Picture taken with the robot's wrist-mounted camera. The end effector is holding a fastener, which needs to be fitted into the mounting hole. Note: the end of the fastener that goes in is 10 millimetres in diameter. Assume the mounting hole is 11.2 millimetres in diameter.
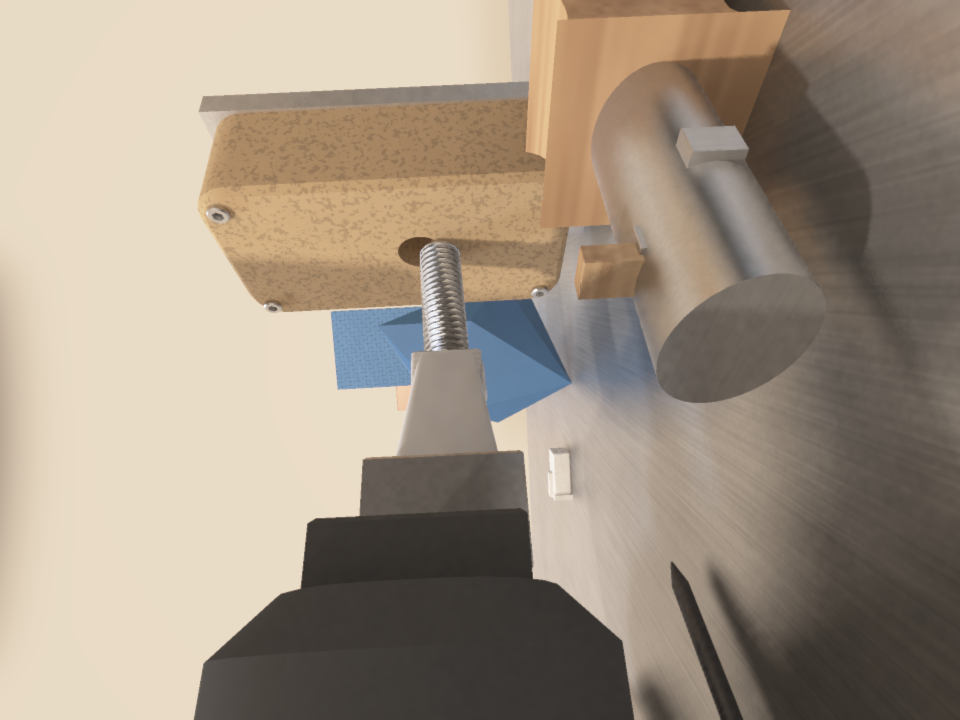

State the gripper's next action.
Swing the fastener's rear end 3° farther from the camera, pivoting on its tip. Move the fastener 4.6 mm left. Then guide it straight in.
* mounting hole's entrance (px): [420, 252]
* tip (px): [439, 253]
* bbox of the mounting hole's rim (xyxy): [397, 236, 443, 266]
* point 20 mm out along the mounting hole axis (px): [421, 320]
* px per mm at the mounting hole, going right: 4.1
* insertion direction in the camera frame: [-0.06, -0.87, 0.48]
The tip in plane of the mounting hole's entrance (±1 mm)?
yes
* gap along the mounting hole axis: 0.9 mm
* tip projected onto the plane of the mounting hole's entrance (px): [439, 251]
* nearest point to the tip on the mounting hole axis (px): [420, 255]
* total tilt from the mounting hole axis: 3°
